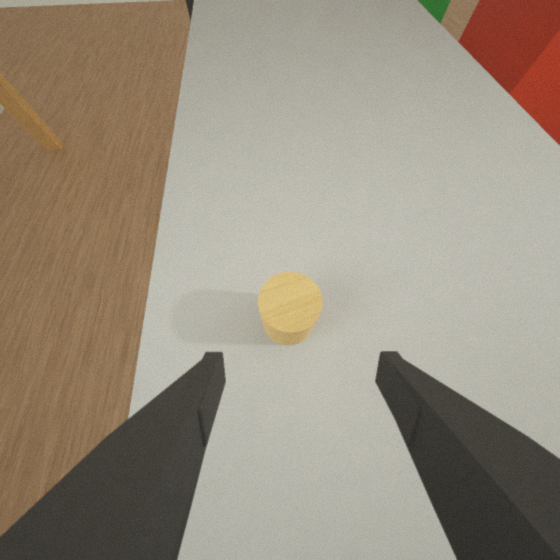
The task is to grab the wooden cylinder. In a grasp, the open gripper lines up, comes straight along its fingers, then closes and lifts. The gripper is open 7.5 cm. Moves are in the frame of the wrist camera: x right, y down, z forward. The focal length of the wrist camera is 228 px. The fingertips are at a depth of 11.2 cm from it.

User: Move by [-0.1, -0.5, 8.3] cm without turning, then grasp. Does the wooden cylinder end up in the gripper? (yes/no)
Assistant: yes

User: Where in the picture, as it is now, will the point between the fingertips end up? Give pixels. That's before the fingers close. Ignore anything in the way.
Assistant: [290, 323]

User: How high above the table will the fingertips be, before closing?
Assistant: 4.7 cm
